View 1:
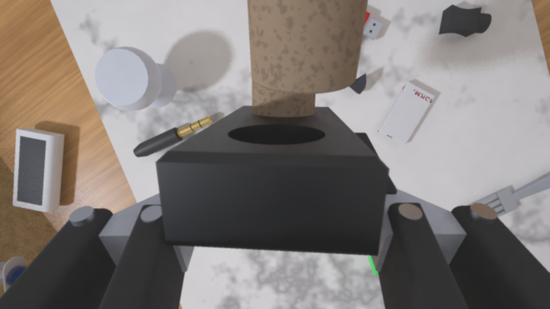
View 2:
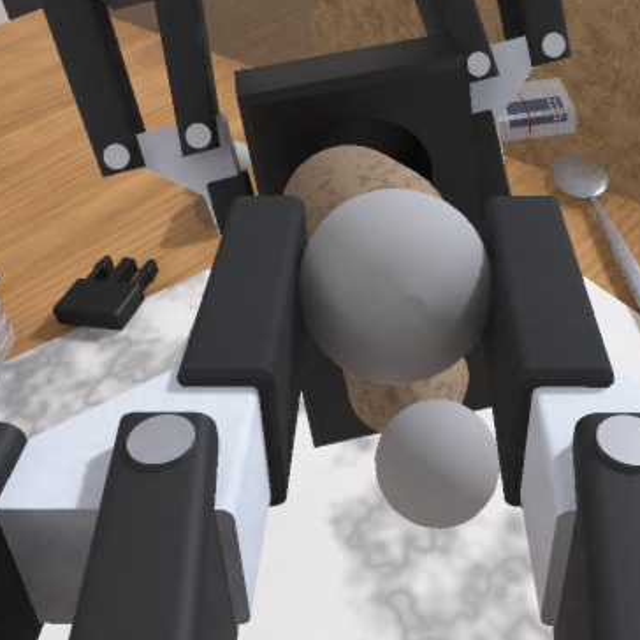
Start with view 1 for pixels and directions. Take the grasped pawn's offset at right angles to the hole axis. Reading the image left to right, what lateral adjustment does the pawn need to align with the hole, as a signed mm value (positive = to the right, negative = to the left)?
-6 mm
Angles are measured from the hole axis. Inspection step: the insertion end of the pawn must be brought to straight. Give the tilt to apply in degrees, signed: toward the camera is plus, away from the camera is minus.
16°
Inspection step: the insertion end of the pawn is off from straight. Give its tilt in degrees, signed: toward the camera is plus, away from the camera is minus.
-16°
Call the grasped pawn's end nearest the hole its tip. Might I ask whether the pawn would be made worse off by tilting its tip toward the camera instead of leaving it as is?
No
